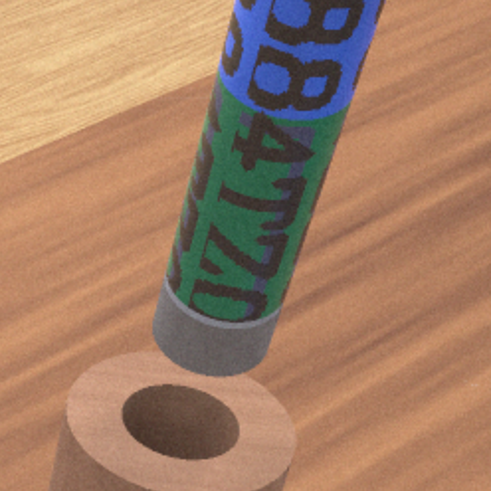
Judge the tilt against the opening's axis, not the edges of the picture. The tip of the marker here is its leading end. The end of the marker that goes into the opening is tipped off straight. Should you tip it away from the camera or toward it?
toward
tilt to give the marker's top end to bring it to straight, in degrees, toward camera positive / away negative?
-10°
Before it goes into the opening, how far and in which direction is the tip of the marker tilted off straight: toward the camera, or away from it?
10° away from the camera
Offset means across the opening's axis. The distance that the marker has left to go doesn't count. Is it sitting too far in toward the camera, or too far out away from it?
Too far out away from it
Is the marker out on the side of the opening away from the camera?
Yes
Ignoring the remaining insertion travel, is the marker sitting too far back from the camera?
Yes.
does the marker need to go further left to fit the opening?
yes
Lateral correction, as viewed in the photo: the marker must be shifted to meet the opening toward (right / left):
Left
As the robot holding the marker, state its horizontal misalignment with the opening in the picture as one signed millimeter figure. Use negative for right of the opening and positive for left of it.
-0.8 mm
